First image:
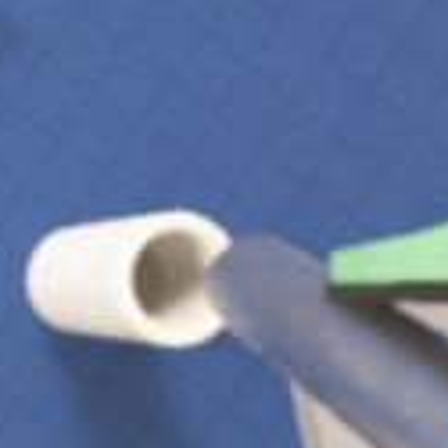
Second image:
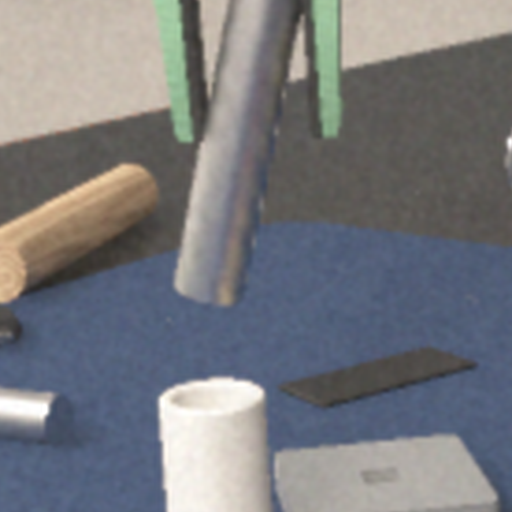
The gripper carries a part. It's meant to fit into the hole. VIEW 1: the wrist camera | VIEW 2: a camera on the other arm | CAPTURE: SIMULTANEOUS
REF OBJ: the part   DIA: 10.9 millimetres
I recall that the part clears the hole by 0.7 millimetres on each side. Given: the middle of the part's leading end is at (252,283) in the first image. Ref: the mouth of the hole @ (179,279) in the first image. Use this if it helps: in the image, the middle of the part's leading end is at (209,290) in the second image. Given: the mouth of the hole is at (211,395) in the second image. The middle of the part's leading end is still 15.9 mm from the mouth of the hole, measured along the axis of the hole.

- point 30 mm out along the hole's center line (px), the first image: (298,278)
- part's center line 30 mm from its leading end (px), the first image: (385,375)
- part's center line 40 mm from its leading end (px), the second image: (259,35)
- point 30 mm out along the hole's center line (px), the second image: (197,202)
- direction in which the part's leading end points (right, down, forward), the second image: [-0.19, 0.94, 0.27]
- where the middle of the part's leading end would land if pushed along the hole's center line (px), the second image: (216,391)
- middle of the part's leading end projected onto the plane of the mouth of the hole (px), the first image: (194,283)
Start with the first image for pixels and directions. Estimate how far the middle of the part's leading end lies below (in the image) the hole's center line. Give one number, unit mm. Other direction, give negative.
0.5
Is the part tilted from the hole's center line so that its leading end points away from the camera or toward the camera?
away
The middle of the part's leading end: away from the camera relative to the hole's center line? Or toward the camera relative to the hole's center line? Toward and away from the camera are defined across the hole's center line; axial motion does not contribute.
away
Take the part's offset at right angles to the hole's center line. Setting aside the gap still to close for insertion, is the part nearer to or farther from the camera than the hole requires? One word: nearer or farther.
farther
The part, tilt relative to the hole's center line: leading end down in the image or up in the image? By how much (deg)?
up, 15°
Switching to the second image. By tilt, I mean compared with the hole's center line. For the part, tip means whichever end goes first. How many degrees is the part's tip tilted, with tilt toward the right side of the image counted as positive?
-14°
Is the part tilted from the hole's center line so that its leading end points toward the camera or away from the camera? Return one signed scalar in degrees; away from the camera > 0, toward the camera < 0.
6
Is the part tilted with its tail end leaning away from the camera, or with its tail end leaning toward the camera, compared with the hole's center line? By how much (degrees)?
toward, 6°
